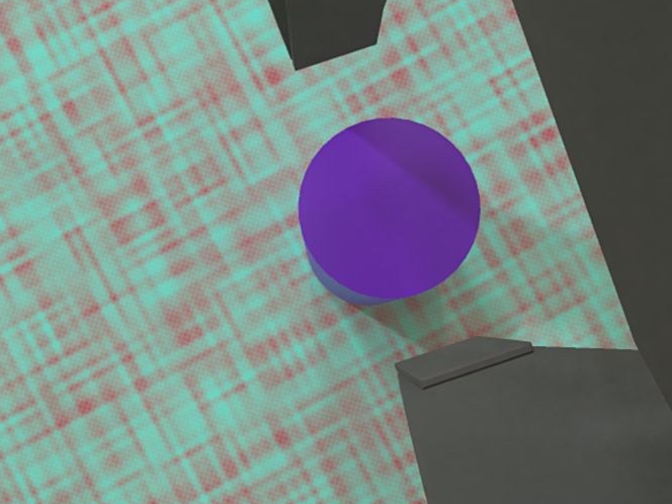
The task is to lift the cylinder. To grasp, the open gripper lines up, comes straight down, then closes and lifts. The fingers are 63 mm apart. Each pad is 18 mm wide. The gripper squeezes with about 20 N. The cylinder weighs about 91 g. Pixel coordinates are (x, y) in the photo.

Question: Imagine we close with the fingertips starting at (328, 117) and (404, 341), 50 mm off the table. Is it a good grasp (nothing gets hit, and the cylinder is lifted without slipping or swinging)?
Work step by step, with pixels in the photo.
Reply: Way in: clear.
The fingers overlap it by 21 mm from their tips.
Width at the pads: 42 mm
Once gripped, the pads press on it head-on.
Weight: about 91 g
Center of mass: (376, 228), 4 mm horizontally from the middle of where it's gripped
The pads can hold that.
Answer: Yes.
